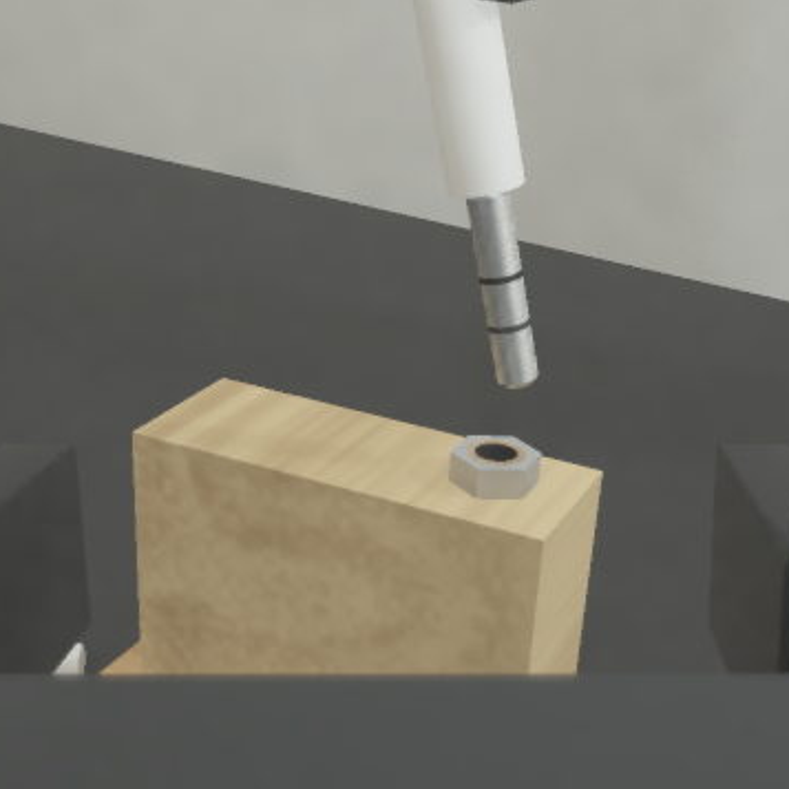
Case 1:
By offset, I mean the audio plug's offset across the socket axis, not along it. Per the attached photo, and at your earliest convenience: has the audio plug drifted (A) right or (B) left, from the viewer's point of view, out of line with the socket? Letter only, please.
A
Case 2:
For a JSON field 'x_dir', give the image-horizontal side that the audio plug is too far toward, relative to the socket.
right
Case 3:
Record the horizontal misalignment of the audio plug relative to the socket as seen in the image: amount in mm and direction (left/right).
2.4 mm right
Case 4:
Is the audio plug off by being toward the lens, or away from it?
Away from the lens, 1.5 mm.
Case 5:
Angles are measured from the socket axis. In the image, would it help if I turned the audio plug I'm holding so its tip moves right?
No
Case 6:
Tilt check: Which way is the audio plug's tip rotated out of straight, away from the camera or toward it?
The tip is rotated 1.8° toward the camera.
